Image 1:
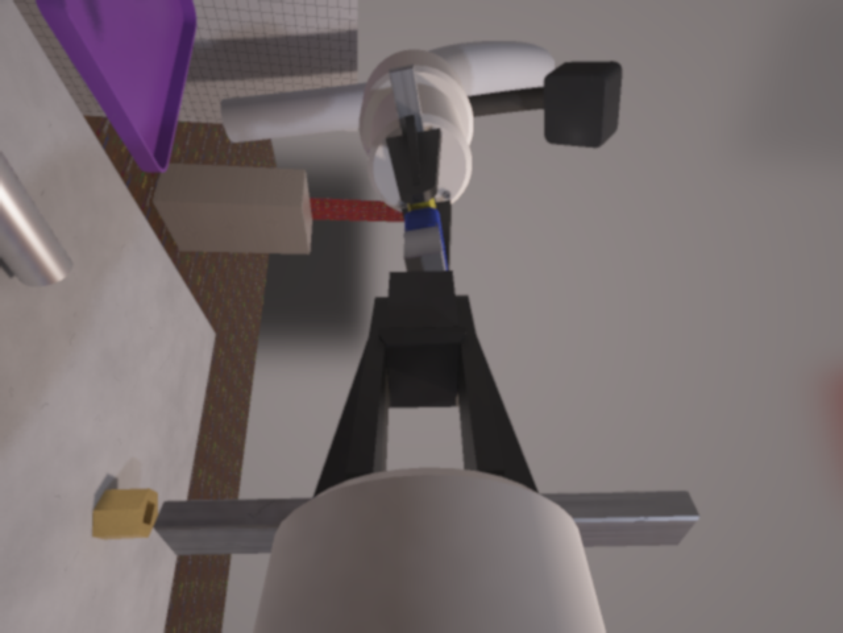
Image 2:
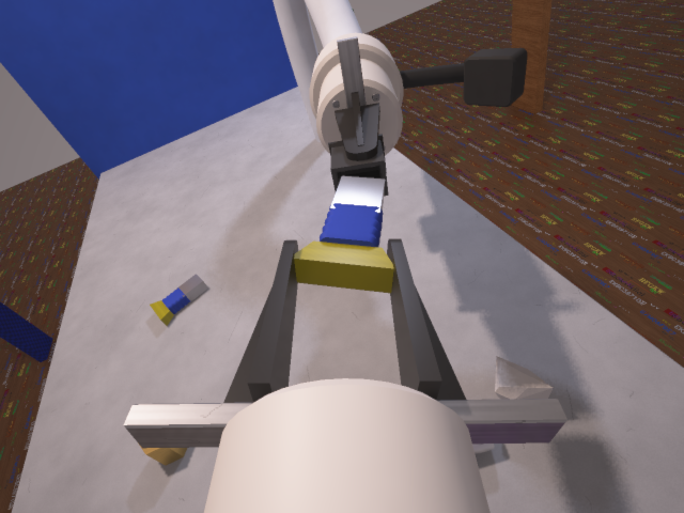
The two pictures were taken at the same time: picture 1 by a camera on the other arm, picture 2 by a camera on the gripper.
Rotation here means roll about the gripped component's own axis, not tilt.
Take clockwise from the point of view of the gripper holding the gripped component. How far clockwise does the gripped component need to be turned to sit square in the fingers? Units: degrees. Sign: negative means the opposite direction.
0.0
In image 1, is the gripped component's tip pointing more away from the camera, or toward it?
Toward
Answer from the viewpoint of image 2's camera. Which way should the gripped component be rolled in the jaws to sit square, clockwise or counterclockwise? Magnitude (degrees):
0.0°
